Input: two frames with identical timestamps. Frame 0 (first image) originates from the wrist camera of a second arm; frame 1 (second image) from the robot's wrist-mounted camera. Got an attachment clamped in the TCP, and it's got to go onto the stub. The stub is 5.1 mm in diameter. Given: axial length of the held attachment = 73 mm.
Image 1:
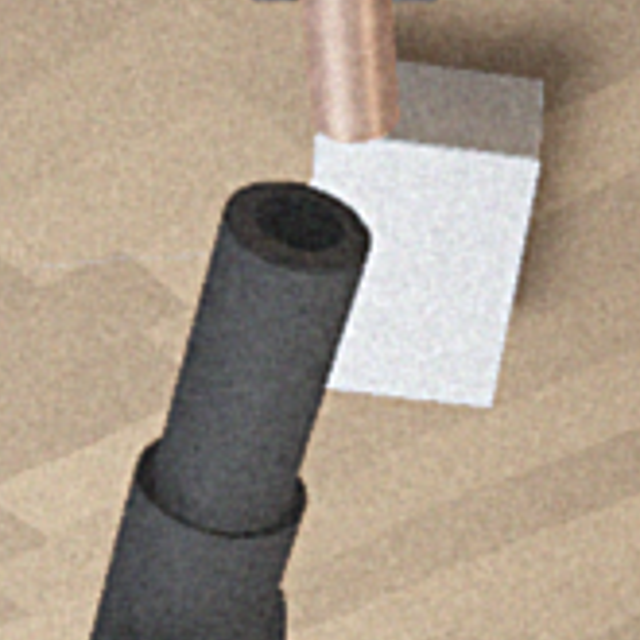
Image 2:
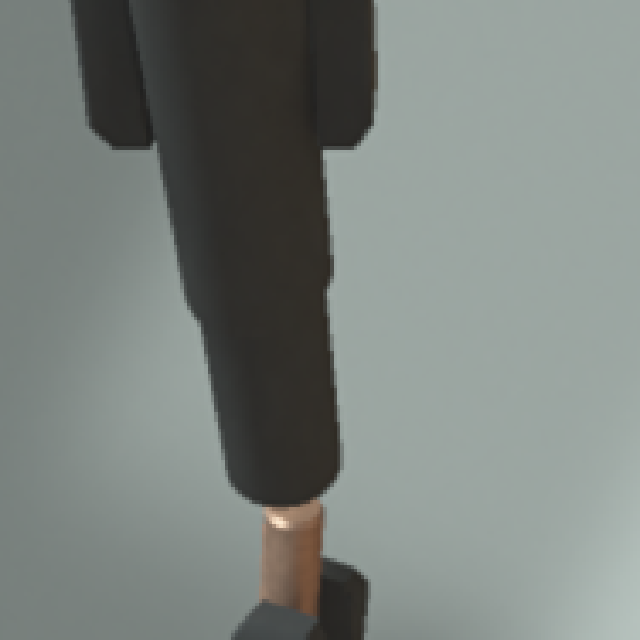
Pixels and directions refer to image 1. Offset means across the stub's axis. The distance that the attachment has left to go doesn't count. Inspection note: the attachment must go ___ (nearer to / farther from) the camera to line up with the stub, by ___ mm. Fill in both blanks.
Nearer to, 1 mm

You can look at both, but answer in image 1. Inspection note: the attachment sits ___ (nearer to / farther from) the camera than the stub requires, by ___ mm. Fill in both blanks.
Farther from, 1 mm

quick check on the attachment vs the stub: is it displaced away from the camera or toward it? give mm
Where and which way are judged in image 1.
away from the camera, 1 mm

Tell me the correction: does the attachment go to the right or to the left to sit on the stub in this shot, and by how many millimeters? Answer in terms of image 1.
To the right, 4 millimeters

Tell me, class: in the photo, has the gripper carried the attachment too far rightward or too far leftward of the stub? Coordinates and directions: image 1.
It has carried it too far leftward.

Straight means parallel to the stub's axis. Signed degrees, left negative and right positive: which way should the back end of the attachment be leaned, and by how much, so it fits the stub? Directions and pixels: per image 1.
+18°

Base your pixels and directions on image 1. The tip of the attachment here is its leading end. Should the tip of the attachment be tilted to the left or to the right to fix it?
The tip should be tilted to the left.

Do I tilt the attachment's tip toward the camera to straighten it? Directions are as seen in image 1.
No.

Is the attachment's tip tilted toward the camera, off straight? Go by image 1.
Yes.

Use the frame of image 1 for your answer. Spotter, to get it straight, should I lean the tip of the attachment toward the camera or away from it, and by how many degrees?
Away from the camera, 3°
